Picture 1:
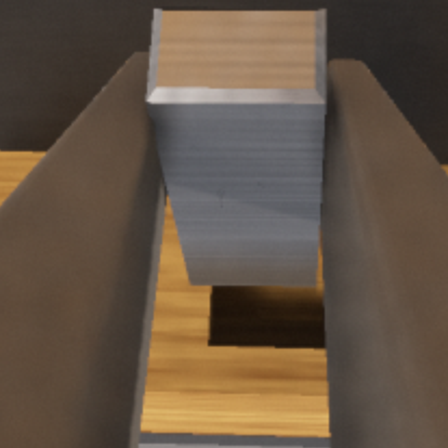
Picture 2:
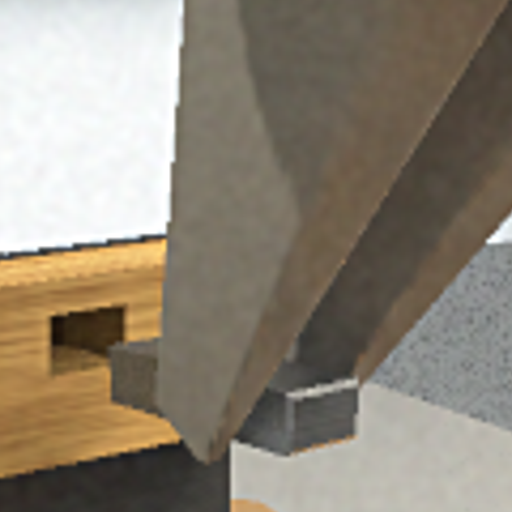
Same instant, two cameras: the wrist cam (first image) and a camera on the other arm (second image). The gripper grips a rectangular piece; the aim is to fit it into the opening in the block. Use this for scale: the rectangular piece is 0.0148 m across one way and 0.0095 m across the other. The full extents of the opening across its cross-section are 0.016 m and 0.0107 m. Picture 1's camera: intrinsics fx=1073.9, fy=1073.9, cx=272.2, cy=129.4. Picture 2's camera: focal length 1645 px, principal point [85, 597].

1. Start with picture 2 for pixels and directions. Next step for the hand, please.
Swing the rectangular piece's rear end 3° toward the camera, pivoting on its tip. Shift the rectangular piece 1.5 mm up in the image and 3.4 mm toward the camera. Then slide it straight in.

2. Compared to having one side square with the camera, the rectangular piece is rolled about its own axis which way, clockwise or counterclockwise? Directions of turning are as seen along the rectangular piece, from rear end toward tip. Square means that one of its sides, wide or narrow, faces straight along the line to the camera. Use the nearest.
counterclockwise
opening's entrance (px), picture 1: [272, 307]
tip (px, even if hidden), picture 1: [254, 250]
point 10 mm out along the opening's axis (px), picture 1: [275, 279]
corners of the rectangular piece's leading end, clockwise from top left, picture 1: [201, 220], [309, 221], [309, 282], [198, 280]
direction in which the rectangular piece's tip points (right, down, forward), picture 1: [0.02, 0.48, 0.88]
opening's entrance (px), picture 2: [88, 340]
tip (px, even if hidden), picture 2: [141, 366]
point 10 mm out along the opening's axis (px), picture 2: [121, 350]
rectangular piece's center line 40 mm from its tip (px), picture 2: [307, 412]
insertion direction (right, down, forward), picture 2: [-0.55, -0.29, 0.79]
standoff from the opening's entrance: 12.3 mm
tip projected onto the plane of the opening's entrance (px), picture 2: [101, 353]
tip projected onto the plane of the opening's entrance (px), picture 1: [252, 286]
